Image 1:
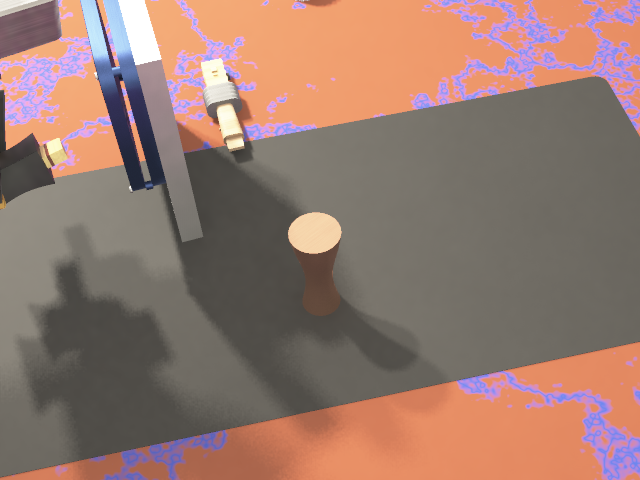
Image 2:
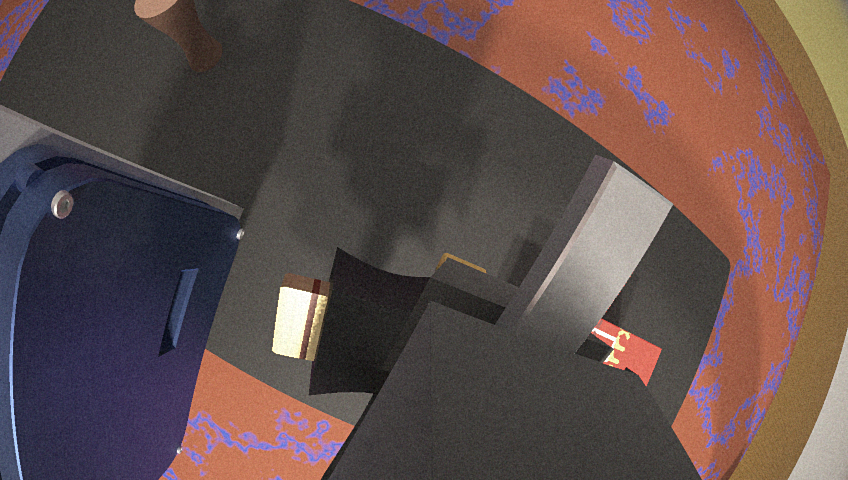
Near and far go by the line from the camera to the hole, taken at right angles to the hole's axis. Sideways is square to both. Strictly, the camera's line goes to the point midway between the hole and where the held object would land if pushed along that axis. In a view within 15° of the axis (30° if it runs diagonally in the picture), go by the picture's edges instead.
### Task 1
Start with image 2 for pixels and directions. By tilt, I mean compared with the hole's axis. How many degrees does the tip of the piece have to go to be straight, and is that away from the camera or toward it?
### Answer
4.2°, away from the camera
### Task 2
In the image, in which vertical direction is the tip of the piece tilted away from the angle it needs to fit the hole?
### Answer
Down
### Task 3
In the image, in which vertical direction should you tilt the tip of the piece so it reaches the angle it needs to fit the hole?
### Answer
Up
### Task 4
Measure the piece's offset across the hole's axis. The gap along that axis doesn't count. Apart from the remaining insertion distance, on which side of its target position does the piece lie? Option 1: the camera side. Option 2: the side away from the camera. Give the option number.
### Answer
1
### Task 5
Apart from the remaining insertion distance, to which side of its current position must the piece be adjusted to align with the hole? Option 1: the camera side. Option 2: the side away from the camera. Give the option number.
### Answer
2
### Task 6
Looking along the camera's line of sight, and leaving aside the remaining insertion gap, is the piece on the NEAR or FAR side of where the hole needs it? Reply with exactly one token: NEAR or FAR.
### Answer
NEAR
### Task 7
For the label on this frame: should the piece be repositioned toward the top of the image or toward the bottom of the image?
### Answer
Bottom
